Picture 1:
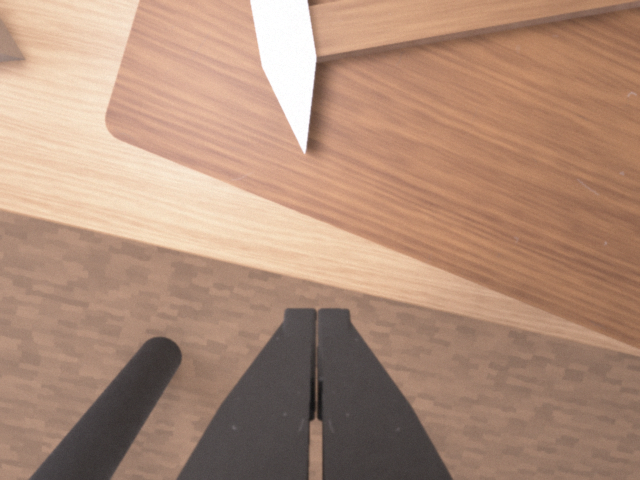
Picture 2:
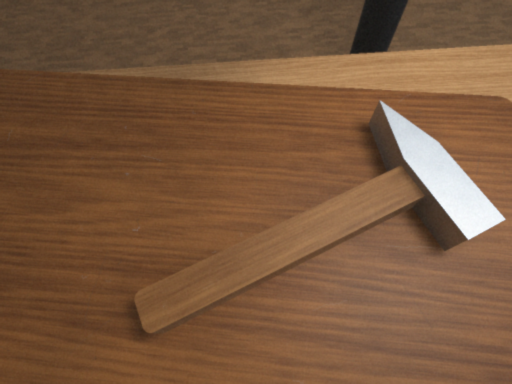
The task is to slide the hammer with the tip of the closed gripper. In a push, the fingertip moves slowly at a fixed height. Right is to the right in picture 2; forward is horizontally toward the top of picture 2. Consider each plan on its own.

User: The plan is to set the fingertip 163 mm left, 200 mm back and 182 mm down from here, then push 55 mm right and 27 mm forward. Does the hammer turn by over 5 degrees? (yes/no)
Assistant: no

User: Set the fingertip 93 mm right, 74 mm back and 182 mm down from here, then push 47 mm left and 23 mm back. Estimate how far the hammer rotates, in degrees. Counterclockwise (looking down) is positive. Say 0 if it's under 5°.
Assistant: 0

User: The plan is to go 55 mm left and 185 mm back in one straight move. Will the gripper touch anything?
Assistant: No.

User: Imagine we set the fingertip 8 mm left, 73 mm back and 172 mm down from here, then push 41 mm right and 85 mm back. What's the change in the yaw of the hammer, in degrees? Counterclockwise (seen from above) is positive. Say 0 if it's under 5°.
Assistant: 60

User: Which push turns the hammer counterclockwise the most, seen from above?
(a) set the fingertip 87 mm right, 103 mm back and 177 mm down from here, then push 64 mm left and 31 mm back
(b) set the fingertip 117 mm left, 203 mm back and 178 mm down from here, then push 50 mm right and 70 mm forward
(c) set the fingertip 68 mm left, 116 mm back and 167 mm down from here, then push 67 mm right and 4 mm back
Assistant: (c)

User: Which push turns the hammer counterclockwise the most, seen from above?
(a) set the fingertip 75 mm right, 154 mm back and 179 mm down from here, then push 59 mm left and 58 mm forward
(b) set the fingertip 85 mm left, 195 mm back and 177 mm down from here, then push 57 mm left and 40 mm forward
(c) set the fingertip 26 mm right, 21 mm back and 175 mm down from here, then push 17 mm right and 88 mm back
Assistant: (c)

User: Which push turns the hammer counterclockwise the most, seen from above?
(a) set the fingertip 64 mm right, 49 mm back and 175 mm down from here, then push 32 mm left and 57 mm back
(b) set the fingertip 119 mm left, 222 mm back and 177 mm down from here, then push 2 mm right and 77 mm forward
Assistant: (a)

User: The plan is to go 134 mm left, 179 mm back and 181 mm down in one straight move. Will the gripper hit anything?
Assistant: Yes.
